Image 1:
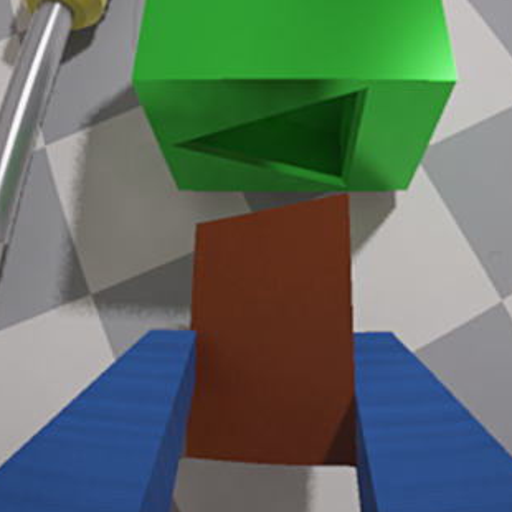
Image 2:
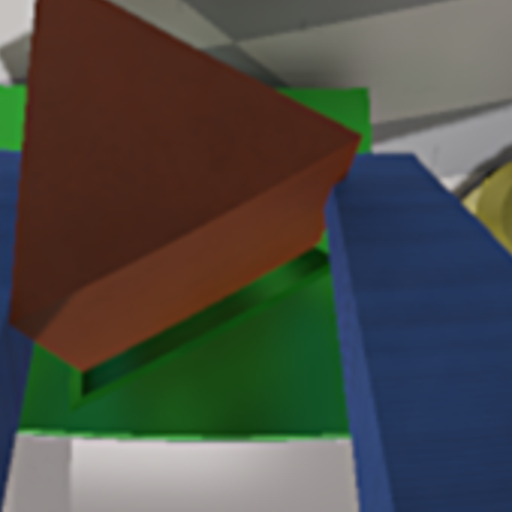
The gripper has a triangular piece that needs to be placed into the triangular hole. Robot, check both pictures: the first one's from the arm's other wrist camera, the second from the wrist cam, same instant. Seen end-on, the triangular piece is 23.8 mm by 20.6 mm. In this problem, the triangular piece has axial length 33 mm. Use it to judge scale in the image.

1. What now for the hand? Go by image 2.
It's lined up and straight, so slide it straight in.
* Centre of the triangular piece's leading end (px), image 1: (292, 224)
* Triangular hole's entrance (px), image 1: (293, 145)
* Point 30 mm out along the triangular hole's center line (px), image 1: (294, 344)
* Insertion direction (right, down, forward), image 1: [0.00, -0.88, 0.47]
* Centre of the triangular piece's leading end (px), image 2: (164, 243)
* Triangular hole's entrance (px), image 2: (169, 257)
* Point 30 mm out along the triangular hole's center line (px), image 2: (149, 184)
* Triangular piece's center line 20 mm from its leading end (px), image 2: (149, 188)
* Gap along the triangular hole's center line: 0.013 m
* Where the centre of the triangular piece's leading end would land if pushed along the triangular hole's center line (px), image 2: (171, 268)
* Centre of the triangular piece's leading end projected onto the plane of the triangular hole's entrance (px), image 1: (292, 142)
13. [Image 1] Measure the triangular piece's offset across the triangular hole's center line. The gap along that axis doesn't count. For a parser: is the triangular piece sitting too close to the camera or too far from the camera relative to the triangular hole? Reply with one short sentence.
It is too close to the camera.
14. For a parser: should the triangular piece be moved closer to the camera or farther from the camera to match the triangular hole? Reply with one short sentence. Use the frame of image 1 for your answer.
It should be moved farther from the camera.
